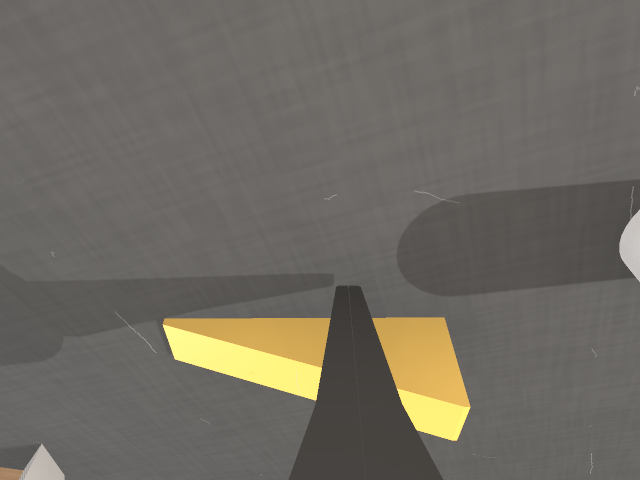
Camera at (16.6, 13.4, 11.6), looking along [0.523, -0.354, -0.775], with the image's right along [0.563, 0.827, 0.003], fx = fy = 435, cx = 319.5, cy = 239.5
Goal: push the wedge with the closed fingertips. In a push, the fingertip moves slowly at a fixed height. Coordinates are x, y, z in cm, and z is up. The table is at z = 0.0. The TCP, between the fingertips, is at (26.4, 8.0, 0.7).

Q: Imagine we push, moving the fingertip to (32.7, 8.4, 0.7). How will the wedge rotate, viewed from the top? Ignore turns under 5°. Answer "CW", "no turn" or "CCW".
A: CW
